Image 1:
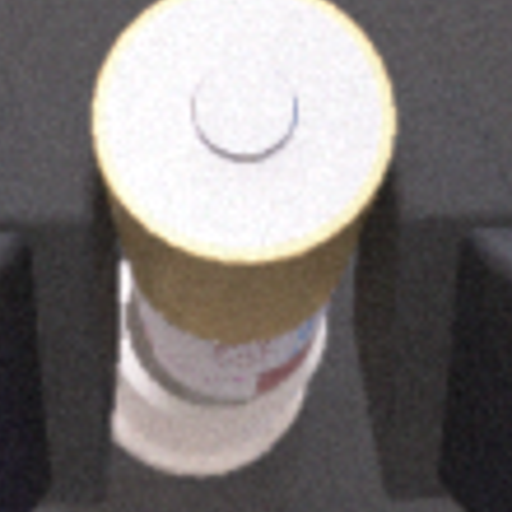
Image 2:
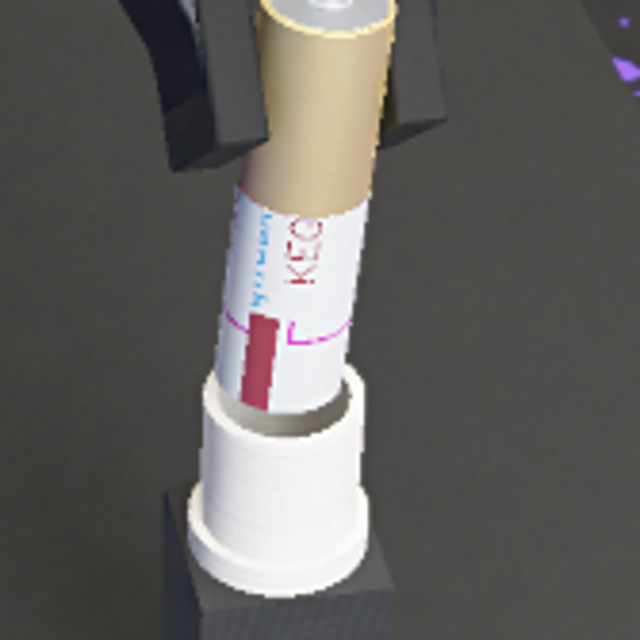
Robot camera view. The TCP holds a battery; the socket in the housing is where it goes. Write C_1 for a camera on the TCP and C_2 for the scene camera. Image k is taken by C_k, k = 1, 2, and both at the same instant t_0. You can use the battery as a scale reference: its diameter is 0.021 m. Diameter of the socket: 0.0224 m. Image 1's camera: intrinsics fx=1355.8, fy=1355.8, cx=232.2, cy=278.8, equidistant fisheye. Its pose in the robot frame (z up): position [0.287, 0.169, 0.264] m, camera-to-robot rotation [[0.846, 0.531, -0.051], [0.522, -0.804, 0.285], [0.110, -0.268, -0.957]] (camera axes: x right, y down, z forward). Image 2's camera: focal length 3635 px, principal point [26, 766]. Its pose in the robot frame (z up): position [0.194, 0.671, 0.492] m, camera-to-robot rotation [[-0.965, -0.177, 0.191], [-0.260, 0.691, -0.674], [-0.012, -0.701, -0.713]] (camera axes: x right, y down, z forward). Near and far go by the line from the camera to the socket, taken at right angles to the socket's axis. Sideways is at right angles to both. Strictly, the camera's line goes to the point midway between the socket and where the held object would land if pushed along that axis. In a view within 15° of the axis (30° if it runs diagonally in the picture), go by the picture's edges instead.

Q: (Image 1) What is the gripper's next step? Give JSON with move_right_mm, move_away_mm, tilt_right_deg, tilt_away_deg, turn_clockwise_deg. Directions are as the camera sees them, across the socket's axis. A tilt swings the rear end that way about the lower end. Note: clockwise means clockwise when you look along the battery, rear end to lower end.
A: {"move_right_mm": -1.2, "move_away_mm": -0.3, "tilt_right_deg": 4, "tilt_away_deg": 5, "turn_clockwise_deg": 0}
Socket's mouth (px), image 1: [217, 317]
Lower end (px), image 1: [231, 311]
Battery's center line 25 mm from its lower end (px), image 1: [234, 263]
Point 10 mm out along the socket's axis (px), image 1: [226, 296]
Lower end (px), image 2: [277, 377]
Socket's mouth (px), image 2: [284, 394]
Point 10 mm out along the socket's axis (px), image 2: [286, 347]
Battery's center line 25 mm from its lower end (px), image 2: [294, 249]
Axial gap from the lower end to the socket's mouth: 3.9 mm
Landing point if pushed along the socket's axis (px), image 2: [276, 395]
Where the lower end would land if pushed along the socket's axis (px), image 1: [227, 319]
